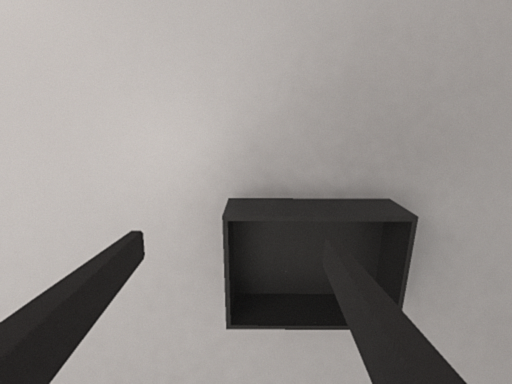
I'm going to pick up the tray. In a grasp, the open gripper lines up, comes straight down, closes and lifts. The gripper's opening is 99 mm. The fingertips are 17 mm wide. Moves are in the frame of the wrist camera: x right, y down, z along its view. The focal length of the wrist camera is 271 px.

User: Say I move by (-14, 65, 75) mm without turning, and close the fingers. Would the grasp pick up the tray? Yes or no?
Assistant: No

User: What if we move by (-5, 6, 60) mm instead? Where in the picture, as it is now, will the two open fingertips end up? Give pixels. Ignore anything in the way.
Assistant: (169, 236) and (297, 241)

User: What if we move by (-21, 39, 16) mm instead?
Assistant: (119, 302) and (282, 308)

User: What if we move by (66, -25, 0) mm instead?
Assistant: (263, 198) and (442, 205)
